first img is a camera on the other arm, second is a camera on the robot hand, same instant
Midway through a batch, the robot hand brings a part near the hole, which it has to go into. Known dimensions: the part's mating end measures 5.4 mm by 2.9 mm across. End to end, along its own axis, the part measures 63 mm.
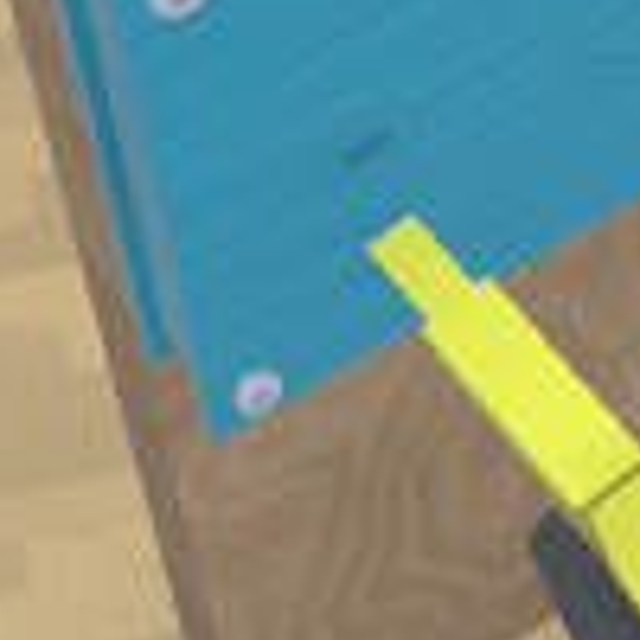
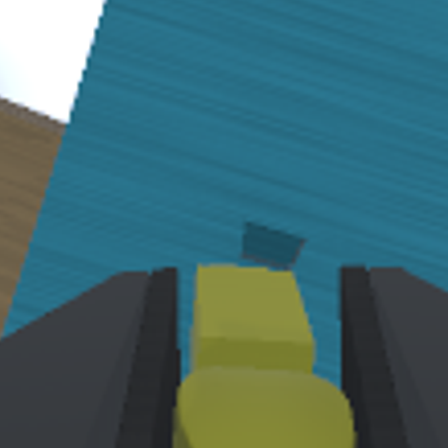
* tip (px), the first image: (393, 238)
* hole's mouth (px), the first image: (365, 151)
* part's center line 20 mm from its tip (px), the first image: (513, 376)
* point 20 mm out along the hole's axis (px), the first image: (482, 291)
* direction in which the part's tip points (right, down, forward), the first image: [-0.59, -0.66, 0.46]
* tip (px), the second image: (237, 282)
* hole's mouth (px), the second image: (270, 247)
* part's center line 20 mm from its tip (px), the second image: (244, 335)
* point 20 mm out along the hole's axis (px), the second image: (277, 301)
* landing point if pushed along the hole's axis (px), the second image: (236, 259)
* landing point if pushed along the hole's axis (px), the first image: (343, 177)

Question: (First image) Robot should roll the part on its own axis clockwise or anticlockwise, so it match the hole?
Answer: clockwise

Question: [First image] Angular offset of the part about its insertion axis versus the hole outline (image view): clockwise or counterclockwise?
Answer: counterclockwise

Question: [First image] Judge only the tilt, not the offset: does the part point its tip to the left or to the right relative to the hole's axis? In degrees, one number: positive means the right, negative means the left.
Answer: -1

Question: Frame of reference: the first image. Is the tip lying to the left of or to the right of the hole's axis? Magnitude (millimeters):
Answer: 3 mm left

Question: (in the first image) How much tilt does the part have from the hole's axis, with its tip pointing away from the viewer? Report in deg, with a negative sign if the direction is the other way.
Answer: 2

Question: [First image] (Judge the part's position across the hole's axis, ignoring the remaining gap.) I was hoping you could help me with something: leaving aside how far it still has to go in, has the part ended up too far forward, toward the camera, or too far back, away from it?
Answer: back

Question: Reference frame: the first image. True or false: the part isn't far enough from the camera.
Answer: False

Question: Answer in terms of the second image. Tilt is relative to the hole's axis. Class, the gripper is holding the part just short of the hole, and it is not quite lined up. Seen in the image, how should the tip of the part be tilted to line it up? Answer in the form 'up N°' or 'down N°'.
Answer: up 2°

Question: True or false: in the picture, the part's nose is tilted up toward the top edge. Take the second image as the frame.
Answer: False
